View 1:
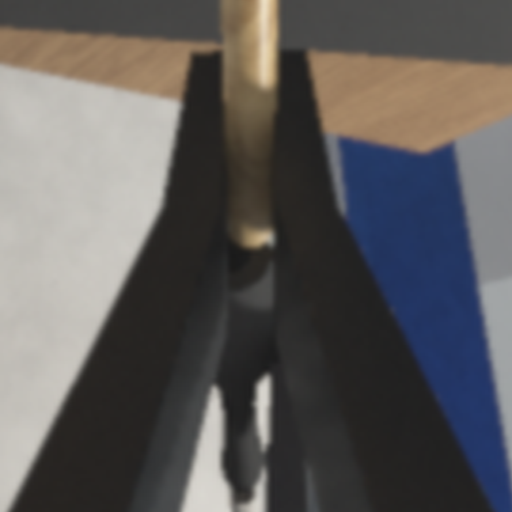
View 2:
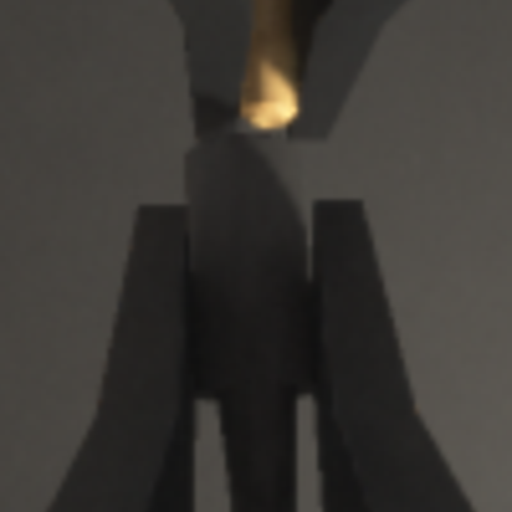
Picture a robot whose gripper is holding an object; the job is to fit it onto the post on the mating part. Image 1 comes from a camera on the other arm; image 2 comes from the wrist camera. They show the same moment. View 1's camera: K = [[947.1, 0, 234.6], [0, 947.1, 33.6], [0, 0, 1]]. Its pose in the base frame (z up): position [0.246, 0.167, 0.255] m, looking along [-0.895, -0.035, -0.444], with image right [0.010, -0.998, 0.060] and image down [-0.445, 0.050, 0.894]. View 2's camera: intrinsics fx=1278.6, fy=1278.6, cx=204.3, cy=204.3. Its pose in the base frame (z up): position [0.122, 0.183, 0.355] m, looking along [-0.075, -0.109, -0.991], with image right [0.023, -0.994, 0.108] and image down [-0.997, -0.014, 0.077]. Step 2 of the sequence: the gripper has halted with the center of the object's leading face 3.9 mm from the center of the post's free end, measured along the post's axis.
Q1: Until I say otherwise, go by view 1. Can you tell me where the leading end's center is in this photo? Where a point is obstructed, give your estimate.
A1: (228, 254)
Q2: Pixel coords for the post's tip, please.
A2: (249, 232)
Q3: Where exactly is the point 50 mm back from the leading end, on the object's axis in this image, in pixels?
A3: (241, 437)
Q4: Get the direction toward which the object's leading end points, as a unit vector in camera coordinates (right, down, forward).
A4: [-0.04, -0.77, -0.64]
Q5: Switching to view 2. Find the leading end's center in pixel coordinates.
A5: (242, 154)
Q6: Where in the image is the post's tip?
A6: (268, 121)
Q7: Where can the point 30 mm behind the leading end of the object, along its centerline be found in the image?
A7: (260, 447)
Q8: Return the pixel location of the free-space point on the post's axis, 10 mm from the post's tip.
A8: (271, 213)
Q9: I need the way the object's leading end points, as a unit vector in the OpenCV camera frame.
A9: [-0.05, -0.94, 0.33]
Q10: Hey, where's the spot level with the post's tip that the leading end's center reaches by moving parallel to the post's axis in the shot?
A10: (241, 118)
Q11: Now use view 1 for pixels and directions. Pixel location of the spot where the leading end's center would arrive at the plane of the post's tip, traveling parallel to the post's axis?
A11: (227, 238)
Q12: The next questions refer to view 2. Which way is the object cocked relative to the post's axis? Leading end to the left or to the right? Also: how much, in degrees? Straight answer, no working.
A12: left, 2°
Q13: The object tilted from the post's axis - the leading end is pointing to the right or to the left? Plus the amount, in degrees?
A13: left, 2°
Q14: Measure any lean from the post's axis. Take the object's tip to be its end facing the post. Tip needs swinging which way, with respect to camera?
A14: Toward the camera.
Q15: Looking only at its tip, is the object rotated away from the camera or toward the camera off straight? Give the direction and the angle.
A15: Away from the camera, 4°
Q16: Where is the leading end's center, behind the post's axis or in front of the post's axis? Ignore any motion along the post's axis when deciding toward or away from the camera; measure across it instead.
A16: in front
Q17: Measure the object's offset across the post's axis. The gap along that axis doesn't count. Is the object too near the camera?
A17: Yes
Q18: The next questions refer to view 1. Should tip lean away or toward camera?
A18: toward
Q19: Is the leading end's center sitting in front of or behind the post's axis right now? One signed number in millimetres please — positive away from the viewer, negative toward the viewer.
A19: -1
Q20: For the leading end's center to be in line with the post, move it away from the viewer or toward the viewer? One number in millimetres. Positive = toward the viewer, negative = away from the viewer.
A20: -1
